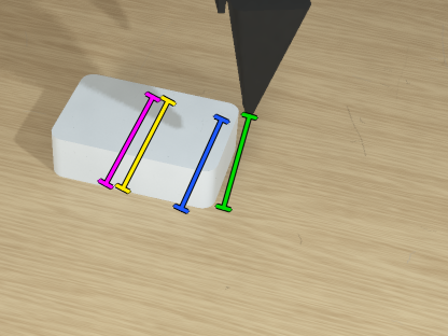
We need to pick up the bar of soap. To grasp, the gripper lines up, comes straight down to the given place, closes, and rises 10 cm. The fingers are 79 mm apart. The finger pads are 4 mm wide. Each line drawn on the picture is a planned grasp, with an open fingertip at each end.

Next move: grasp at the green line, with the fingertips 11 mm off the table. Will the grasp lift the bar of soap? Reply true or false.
false
